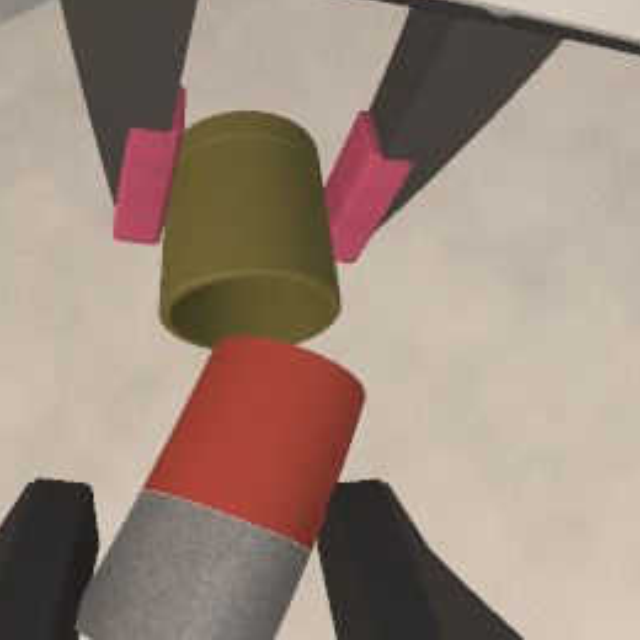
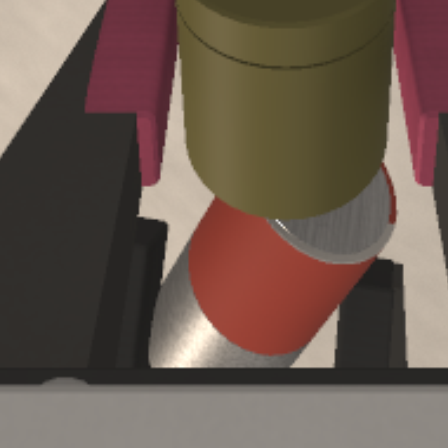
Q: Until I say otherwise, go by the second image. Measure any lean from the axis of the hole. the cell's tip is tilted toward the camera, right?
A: yes

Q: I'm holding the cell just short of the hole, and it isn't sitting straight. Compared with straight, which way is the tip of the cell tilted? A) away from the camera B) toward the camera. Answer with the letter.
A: B

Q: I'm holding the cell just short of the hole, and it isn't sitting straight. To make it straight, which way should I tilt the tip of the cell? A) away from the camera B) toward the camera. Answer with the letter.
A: A

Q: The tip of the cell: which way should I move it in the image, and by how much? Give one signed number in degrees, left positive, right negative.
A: 23°

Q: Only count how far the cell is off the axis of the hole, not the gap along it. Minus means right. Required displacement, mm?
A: 5.9 mm
